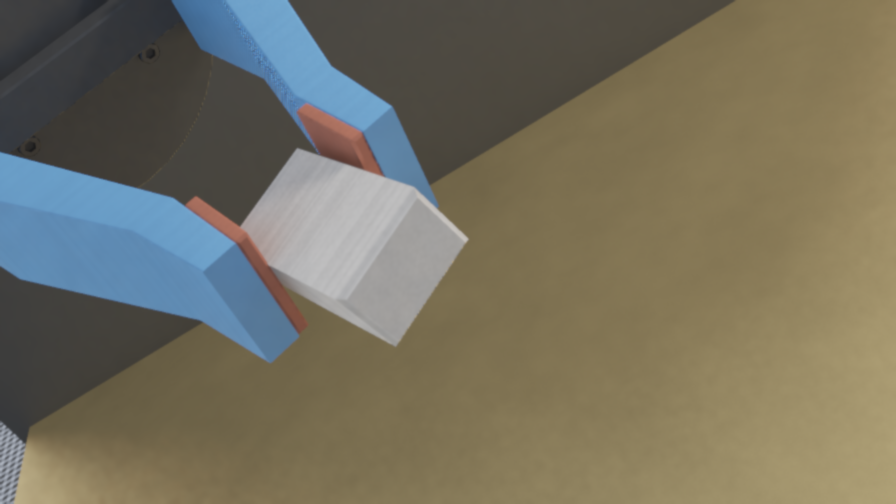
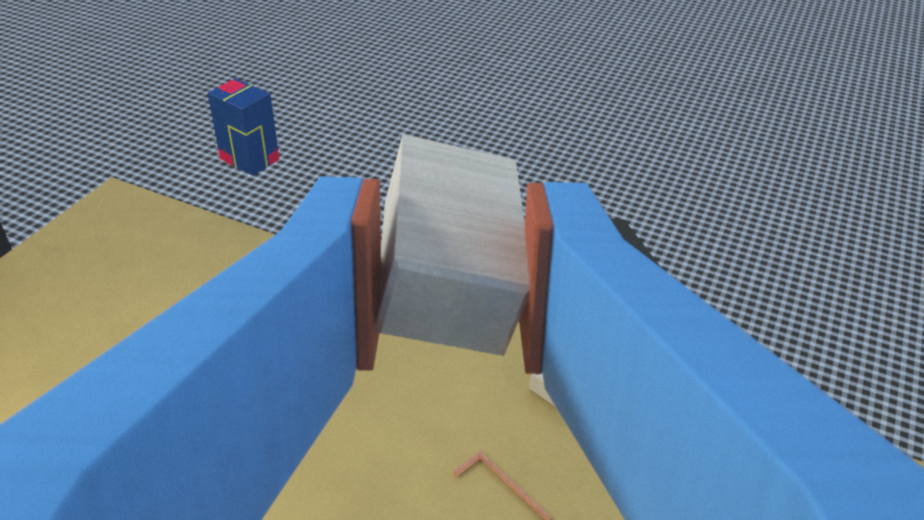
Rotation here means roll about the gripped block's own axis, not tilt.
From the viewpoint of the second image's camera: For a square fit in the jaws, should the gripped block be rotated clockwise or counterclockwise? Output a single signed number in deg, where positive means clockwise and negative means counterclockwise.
-13.8
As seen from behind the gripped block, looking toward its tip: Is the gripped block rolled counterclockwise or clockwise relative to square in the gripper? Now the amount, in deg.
13.8° clockwise
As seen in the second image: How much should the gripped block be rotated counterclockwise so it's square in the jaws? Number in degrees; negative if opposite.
13.8
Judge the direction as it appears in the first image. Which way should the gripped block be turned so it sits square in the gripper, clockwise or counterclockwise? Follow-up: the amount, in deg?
13.8° clockwise
